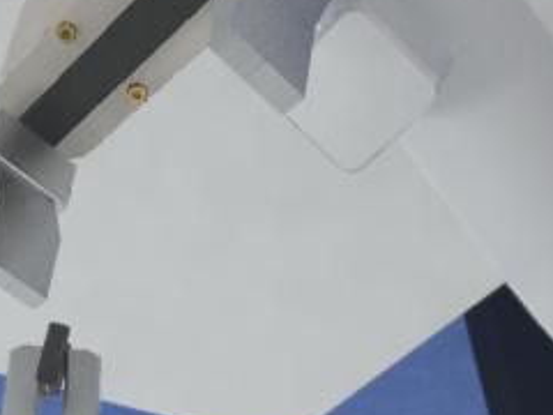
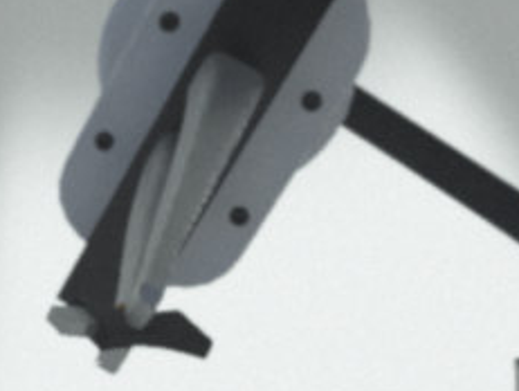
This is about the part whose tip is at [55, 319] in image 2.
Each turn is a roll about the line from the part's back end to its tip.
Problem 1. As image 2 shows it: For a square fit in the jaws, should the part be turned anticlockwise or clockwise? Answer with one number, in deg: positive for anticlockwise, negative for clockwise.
-10
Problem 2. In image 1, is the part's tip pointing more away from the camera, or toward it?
away
